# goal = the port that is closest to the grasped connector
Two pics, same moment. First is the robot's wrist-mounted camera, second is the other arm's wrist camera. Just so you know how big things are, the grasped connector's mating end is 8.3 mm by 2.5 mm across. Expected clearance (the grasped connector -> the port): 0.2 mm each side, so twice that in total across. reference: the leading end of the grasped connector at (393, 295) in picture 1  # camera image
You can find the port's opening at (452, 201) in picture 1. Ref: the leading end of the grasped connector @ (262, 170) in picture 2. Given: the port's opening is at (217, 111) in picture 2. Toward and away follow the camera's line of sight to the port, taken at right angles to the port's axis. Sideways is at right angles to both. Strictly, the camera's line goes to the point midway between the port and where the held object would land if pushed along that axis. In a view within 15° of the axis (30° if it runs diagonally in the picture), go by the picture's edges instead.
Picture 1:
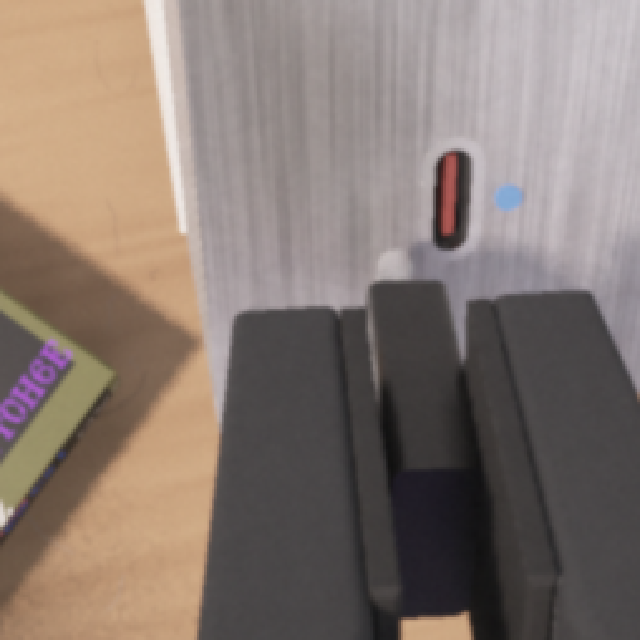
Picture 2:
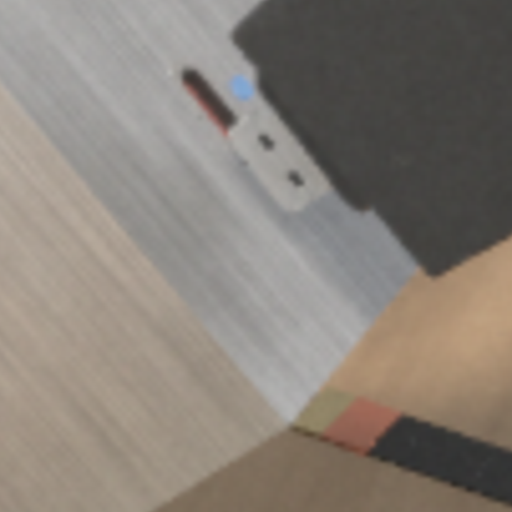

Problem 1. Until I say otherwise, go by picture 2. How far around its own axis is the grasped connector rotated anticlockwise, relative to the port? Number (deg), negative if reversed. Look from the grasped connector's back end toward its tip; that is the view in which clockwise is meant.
-1

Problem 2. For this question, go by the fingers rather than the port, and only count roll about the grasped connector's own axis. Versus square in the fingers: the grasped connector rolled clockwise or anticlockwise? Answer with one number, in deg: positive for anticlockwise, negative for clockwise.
-3
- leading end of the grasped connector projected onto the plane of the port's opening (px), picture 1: (383, 268)

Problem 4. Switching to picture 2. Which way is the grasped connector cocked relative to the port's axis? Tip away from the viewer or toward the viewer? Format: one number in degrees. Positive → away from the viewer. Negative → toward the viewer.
6

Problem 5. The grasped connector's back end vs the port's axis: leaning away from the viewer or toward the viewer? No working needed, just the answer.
toward
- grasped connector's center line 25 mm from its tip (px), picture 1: (431, 540)
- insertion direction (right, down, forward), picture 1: [-0.21, -0.67, 0.71]
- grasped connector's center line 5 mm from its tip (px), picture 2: (302, 143)
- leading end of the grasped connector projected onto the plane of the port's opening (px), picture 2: (233, 190)

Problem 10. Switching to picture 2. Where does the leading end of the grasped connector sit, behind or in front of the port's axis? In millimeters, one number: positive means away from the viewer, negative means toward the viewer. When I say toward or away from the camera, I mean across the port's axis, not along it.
-4.5

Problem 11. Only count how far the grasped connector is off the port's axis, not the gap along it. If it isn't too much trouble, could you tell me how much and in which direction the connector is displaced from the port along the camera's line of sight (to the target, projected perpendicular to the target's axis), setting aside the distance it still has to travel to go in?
4.5 mm toward the camera
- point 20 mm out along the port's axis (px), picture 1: (524, 368)
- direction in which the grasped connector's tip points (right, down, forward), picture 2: [-0.65, 0.33, 0.69]

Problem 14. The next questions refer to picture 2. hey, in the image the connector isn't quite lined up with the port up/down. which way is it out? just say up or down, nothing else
down
